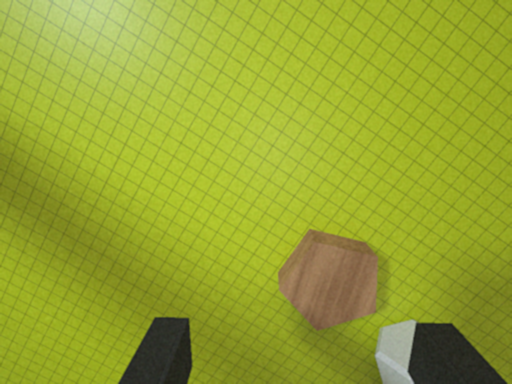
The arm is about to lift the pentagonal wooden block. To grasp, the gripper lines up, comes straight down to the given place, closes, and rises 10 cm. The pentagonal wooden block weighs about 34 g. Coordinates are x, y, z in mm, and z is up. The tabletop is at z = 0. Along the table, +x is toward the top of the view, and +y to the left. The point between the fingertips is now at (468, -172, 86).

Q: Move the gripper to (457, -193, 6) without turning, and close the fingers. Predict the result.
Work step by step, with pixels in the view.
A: Open fingertips: (252, 264) and (378, 266)
Their height above the table: 6 mm
Way in: clear.
The fingers overlap it by 15 mm from their tips.
Width at the pads: 60 mm
Once gripped, the pads press on it head-on.
Weight: about 34 g
Center of mass: (328, 278), 7 mm horizontally from the middle of where it's gripped
The pads can hold that.
Answer: It's held firmly, and lifts cleanly.

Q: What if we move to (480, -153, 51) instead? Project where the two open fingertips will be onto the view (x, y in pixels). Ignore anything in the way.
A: (169, 267) and (338, 269)

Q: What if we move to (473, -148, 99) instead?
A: (109, 358) and (360, 365)
